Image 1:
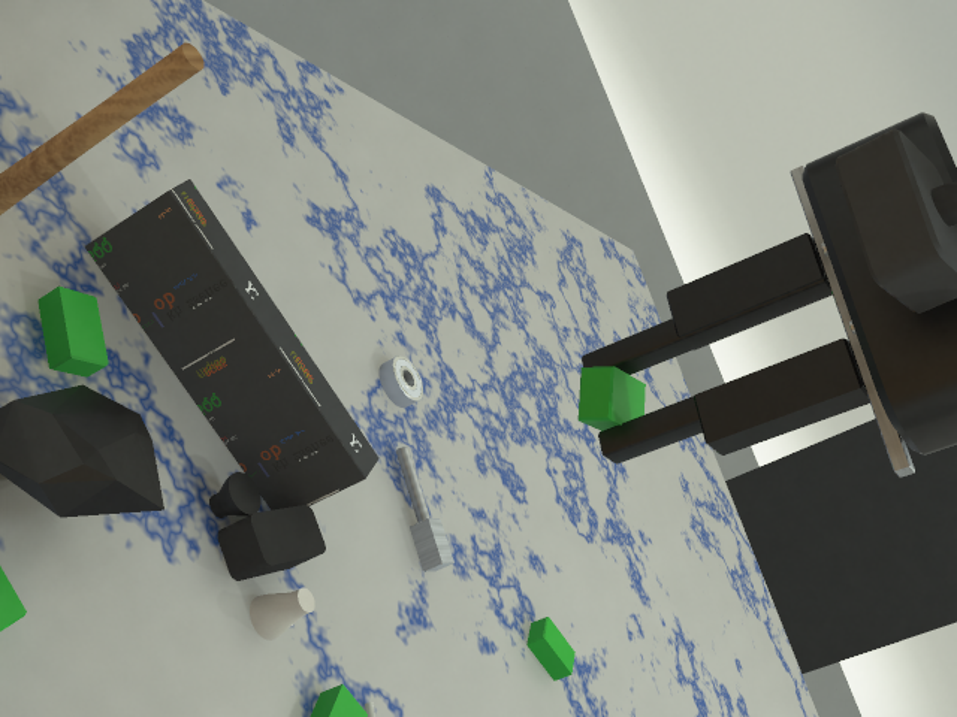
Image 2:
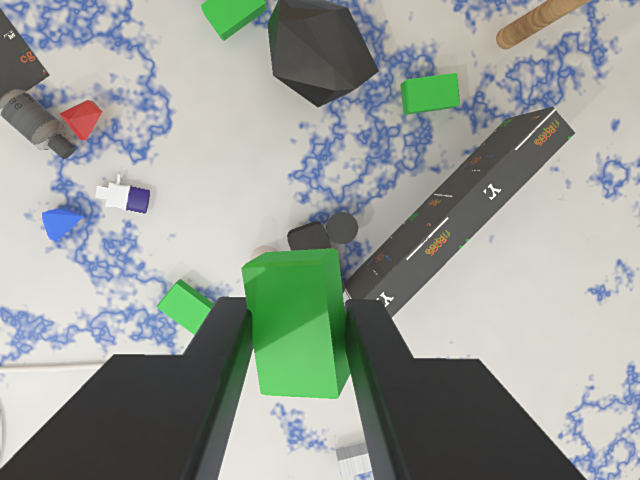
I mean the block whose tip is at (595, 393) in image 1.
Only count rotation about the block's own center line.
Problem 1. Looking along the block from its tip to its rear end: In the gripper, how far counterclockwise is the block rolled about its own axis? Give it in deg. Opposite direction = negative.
-19
